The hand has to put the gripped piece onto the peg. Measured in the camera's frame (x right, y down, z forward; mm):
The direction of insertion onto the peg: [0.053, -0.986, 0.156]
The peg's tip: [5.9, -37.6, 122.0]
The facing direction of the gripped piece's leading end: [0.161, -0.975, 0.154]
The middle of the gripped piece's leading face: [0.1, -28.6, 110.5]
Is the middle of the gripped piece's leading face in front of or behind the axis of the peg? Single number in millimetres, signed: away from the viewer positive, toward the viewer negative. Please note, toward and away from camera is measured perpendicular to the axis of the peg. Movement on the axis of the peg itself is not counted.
-9.9
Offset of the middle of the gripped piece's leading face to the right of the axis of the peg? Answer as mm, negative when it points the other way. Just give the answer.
-5.2
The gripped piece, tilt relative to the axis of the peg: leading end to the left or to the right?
right
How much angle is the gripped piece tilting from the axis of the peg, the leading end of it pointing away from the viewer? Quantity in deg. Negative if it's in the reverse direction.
0
